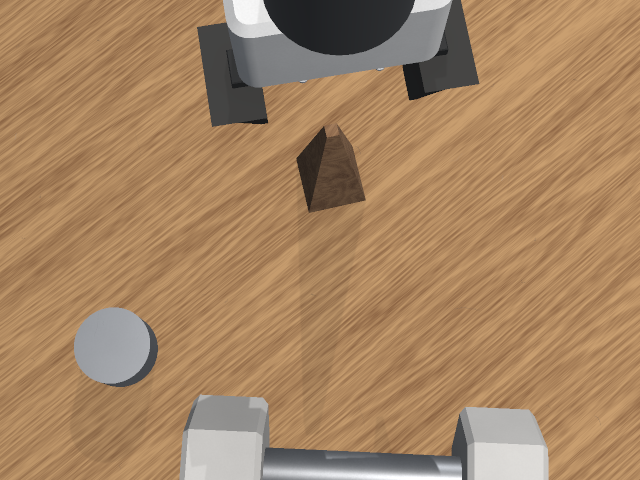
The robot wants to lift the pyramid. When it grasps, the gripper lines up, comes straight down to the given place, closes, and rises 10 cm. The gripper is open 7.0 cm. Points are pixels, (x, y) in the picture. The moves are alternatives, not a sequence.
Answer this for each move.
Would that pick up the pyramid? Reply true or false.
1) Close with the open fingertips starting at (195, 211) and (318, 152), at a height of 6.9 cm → false
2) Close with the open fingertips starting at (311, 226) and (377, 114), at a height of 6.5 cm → false
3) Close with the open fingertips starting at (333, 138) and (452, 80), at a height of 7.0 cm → false
